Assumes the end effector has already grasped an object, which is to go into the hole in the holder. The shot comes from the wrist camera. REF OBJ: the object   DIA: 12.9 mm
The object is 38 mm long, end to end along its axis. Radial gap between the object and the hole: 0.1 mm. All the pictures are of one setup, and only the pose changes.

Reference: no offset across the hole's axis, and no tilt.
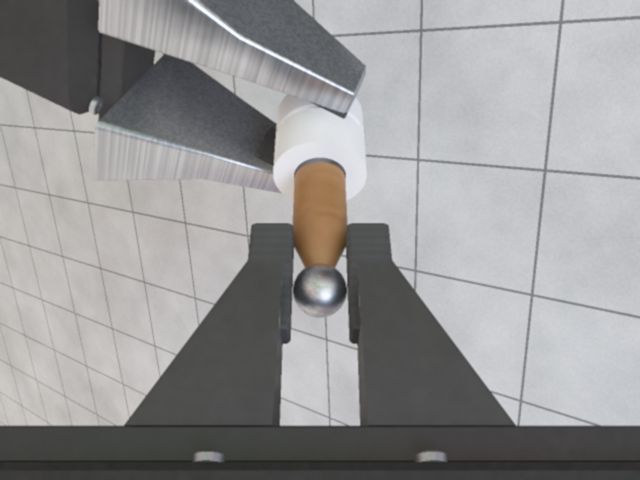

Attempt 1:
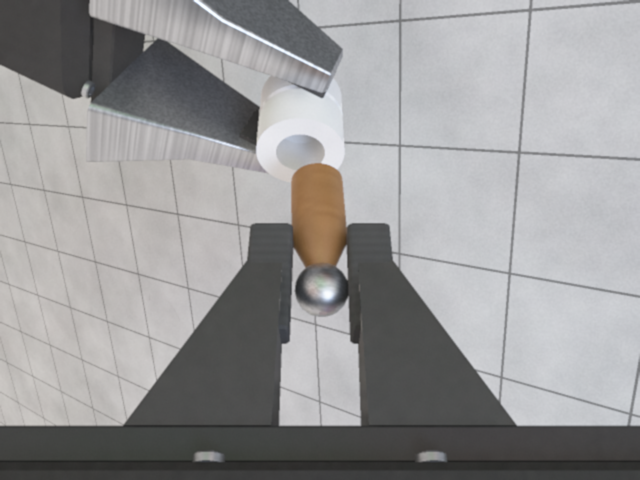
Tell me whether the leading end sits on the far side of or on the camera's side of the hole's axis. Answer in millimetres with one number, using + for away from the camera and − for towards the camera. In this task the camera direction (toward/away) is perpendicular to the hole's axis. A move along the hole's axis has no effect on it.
-1.7
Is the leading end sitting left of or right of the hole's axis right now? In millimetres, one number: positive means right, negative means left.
4.2
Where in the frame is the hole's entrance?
(300, 153)
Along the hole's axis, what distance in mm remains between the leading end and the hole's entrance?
11.6 mm

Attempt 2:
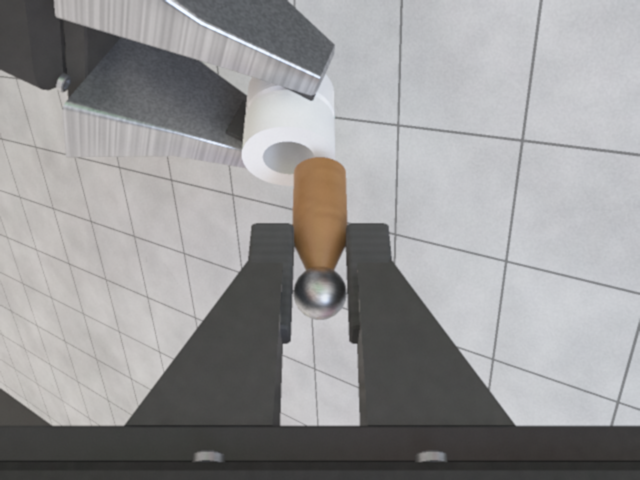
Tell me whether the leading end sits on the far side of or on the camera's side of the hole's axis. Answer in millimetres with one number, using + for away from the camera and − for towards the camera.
-1.1
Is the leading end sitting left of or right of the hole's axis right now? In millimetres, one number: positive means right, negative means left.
7.8
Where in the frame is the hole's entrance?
(288, 158)
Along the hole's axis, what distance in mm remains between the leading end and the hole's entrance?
4.9 mm

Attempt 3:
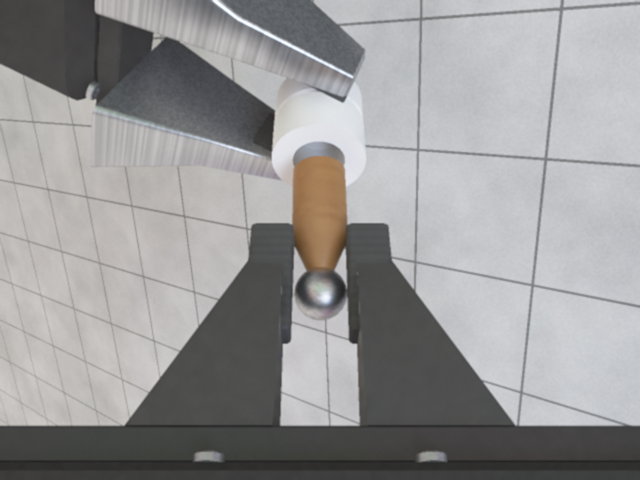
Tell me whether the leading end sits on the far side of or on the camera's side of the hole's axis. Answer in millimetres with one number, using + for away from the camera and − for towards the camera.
0.1
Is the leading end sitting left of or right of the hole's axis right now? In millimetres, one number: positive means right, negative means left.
0.0
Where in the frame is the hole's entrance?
(318, 161)
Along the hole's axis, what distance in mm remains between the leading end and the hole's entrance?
3.1 mm

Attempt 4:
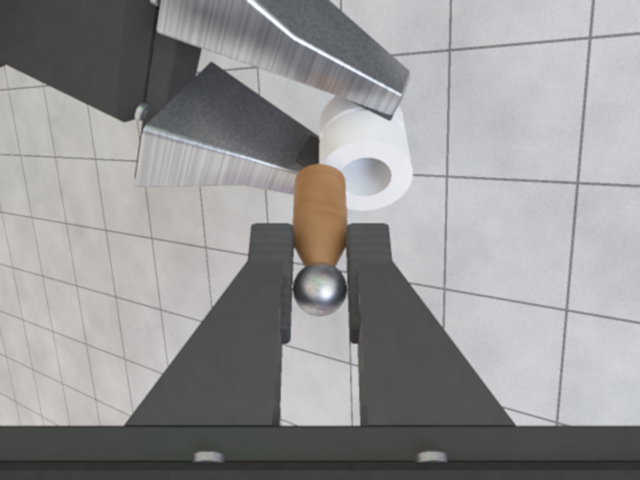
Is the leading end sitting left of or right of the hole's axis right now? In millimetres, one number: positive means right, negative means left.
-11.5
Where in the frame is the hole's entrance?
(365, 177)
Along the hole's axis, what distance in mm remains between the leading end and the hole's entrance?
1.3 mm

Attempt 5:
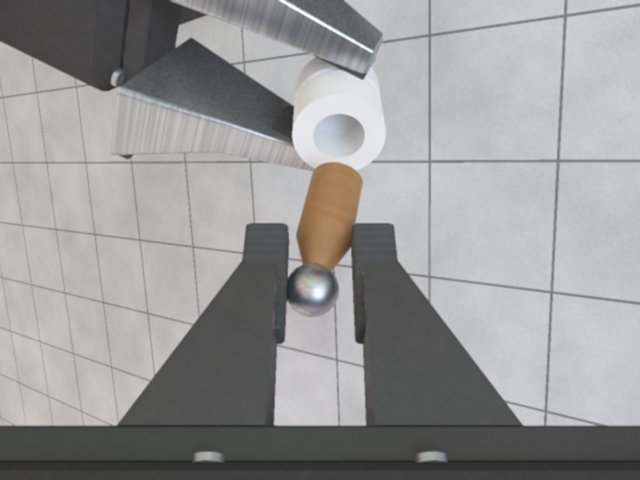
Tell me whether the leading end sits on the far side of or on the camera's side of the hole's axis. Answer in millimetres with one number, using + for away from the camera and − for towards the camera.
6.8
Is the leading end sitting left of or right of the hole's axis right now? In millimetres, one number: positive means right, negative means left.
-0.8
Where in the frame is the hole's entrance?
(339, 136)
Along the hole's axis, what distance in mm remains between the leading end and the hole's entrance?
8.6 mm

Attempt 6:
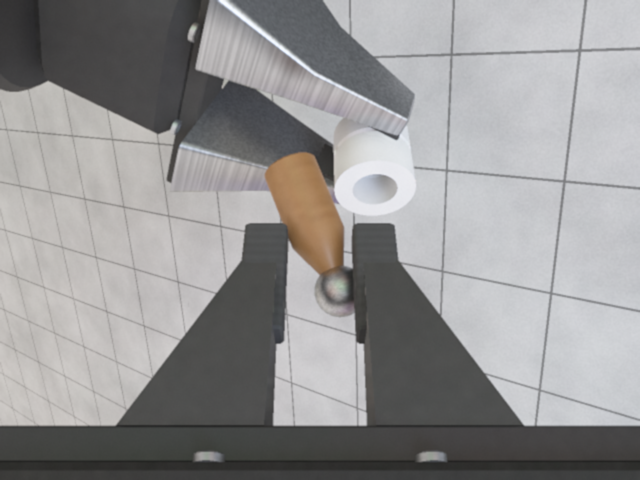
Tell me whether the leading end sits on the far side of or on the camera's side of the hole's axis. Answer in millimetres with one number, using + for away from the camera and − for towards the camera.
-24.5
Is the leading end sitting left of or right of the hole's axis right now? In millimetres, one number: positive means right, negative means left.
-22.3
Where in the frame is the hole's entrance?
(375, 189)
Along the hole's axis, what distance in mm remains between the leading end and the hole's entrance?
13.8 mm
